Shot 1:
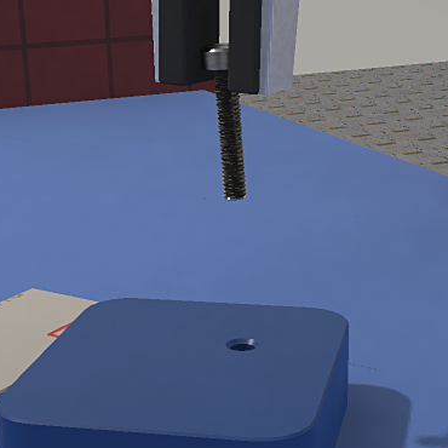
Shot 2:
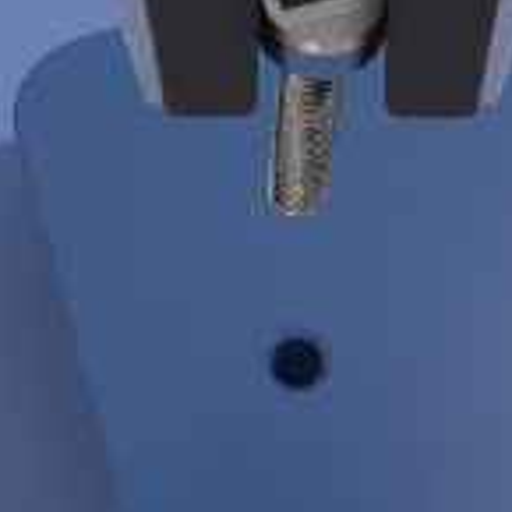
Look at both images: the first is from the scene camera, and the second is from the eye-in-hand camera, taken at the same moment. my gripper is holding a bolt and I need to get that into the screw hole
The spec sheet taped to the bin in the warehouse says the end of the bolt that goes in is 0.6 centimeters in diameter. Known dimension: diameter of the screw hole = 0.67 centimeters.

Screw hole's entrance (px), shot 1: (242, 344)
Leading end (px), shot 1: (235, 197)
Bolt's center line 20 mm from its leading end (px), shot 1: (229, 115)
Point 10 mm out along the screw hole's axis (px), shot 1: (241, 308)
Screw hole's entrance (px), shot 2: (296, 359)
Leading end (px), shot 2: (295, 191)
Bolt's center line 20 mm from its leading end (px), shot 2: (309, 92)
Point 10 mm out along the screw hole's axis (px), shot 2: (298, 330)
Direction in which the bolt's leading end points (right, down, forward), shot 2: [-0.07, 0.49, 0.87]
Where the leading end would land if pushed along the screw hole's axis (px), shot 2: (289, 330)
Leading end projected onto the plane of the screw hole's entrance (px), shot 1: (238, 350)
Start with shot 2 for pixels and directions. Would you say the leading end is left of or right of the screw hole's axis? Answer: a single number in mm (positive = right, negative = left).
-1
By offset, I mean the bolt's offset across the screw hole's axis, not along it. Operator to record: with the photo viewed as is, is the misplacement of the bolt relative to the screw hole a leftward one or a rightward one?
Leftward
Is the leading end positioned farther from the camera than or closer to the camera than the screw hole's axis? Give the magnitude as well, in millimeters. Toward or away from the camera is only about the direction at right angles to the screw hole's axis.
4 mm farther
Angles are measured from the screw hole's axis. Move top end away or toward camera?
toward
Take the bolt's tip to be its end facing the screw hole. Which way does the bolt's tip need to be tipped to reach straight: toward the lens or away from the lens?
Away from the lens, by 2°.
